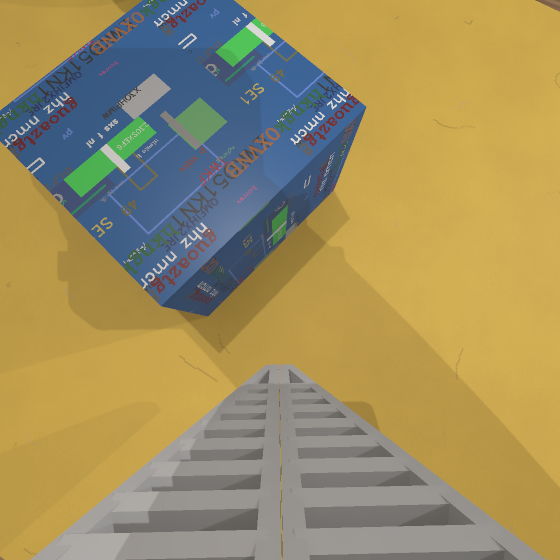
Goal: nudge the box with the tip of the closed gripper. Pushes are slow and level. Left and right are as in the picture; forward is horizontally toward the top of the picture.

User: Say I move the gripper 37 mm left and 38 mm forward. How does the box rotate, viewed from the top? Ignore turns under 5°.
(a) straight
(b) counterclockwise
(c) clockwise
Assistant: c
